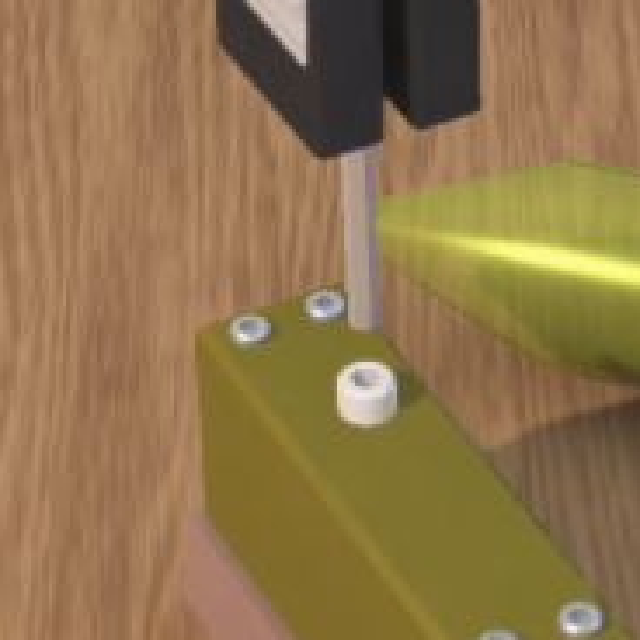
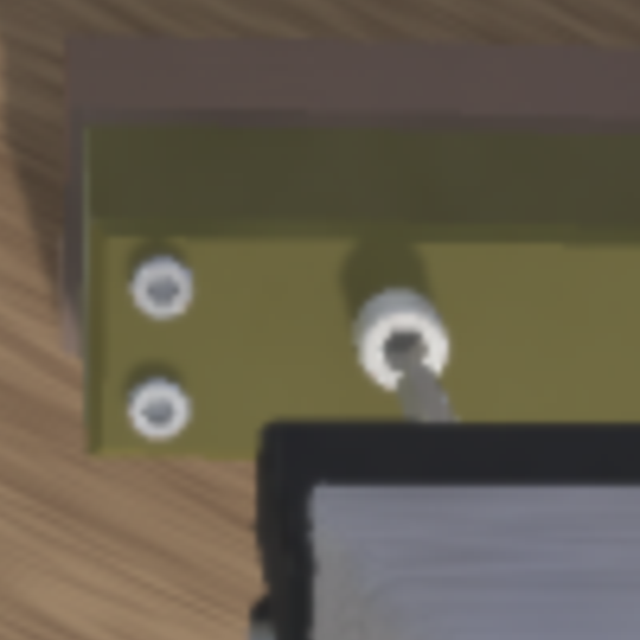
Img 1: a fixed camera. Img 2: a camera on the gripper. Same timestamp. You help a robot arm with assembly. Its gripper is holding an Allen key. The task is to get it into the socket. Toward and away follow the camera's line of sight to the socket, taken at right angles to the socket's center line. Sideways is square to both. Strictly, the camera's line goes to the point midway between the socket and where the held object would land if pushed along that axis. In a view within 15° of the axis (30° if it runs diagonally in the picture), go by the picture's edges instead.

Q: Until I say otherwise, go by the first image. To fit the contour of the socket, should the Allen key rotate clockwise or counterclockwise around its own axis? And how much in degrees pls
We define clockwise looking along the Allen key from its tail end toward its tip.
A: Can't tell exactly from this view: somewhere between 14.0° clockwise and 19.0° counterclockwise. I'd look again from closer, or from another side.

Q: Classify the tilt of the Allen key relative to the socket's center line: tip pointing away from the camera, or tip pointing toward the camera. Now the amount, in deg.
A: 0.5° away

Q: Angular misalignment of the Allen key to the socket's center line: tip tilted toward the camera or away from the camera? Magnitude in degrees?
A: 0.5° away
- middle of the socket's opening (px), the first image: (366, 377)
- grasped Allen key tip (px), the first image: (364, 323)
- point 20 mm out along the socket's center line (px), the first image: (360, 239)
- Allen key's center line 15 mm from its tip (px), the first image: (359, 218)
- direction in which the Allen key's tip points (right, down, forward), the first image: [0.09, 0.81, 0.58]
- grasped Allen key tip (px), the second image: (417, 385)
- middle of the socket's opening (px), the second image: (404, 350)
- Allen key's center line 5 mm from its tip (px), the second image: (426, 408)
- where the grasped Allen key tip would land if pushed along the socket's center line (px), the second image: (404, 350)
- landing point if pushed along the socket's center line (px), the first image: (366, 377)
